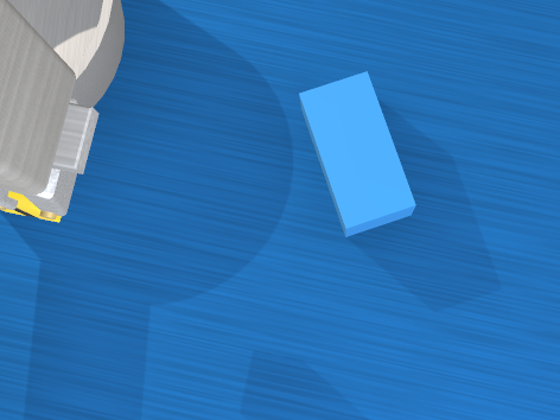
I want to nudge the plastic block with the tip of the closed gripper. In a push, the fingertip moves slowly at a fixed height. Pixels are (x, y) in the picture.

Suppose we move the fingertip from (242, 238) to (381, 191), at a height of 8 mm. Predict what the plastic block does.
It slides, and turns counterclockwise by about 50° (seen from above).
